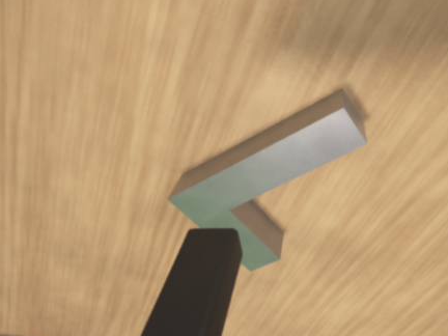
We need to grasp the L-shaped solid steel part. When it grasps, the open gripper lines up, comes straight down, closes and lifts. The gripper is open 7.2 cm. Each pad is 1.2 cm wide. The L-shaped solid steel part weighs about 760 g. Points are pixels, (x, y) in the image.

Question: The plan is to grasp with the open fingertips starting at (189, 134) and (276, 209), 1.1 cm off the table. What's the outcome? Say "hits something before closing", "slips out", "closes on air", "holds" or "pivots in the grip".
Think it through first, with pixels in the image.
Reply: Way in: clear.
The fingers overlap it by 1.2 cm from their tips.
Width at the pads: 2.5 cm
Once gripped, the pads press on it about 5° from head-on.
Weight: about 760 g
Center of mass: (258, 184), 1.4 cm horizontally from the middle of where it's gripped
The pads can hold that.
Answer: holds
